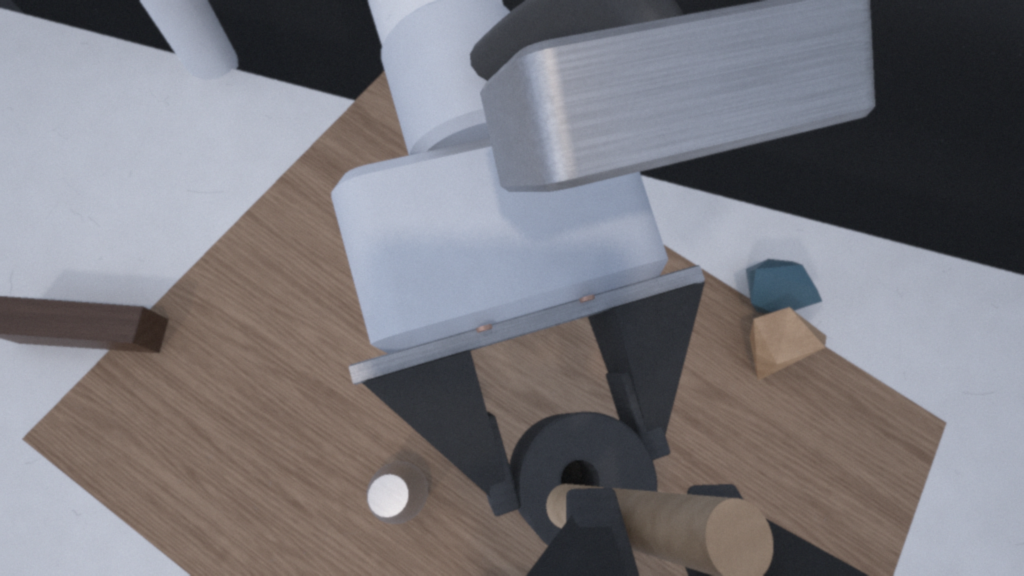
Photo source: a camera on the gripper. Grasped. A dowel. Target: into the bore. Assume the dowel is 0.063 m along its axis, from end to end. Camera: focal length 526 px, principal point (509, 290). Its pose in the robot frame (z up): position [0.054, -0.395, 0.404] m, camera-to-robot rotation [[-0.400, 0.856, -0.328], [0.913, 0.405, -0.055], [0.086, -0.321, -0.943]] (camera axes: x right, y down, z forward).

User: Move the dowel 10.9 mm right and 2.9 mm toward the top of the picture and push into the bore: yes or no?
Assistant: No. Swing the dowel's tail end 8 degrees left and 4 degrees toward the bottom of the picture, pivoting on its tip. Then make that move, and push it straight in.

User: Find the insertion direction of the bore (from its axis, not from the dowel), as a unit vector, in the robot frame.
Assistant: [-0.06, -0.06, -1.00]

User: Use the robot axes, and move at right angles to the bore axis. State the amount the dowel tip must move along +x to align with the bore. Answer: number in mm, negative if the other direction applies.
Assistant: -7.1

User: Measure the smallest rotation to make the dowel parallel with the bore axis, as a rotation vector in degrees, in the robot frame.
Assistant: [6, 7, -1]

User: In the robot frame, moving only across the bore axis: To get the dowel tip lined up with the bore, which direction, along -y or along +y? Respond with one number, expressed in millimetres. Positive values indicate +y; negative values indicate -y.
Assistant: 8.8
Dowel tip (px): (566, 506)
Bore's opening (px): (581, 481)
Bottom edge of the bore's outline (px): (581, 502)
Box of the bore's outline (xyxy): [561, 460, 600, 502]
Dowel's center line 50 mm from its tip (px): (682, 528)
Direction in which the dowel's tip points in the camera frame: [-0.25, 0.31, 0.92]
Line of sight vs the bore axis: 15 degrees
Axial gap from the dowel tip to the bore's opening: 28.3 mm
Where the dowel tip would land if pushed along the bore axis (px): (544, 491)
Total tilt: 9 degrees
